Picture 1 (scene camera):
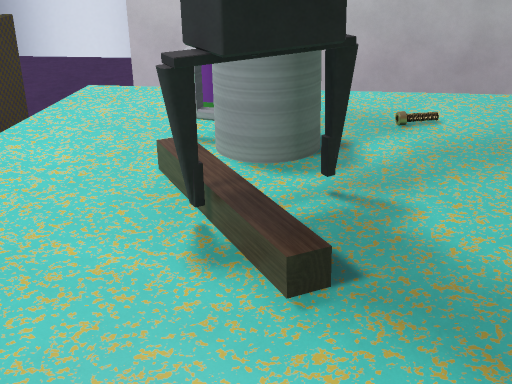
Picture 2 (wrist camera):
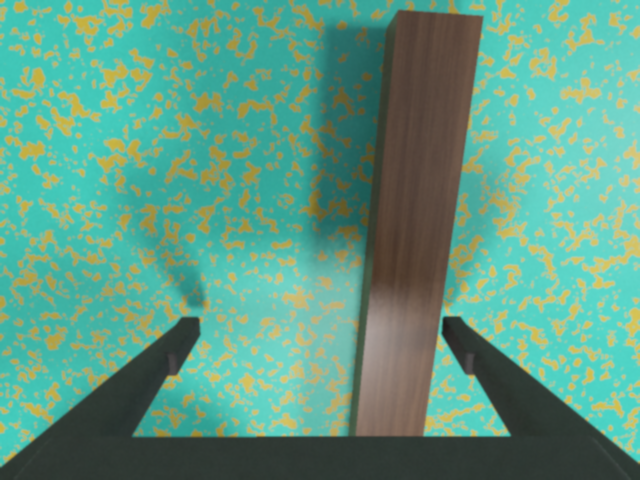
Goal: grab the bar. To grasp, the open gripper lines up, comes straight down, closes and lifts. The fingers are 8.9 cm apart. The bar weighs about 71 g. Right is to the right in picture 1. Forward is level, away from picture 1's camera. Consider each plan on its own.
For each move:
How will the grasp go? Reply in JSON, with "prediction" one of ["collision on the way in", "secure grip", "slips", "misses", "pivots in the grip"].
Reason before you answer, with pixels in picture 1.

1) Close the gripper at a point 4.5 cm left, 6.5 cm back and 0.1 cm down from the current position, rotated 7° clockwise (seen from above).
Open fingertips: (104, 251) and (261, 221)
Their height above the table: 1.2 cm
Way in: a finger hits the bar at (269, 200).
Answer: {"prediction": "collision on the way in"}

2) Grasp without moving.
Open fingertips: (202, 203) and (323, 175)
Their height above the table: 1.3 cm
Way in: clear.
The fingers overlap it by 1.0 cm from their tips.
Width at the pads: 2.4 cm
Once gripped, the pads press on it head-on.
Weight: about 71 g
Center of mass: (226, 199), 0.1 cm horizontally from the middle of where it's gripped
The pads can hold that.
Answer: {"prediction": "secure grip"}

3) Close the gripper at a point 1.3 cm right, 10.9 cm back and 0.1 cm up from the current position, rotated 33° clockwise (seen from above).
Open fingertips: (205, 269) and (389, 272)
Their height above the table: 1.4 cm
Way in: clear.
The fingers overlap it by 0.9 cm from their tips.
They meet a corner or a slope.
That's too steep for friction to hold.
Answer: {"prediction": "slips"}
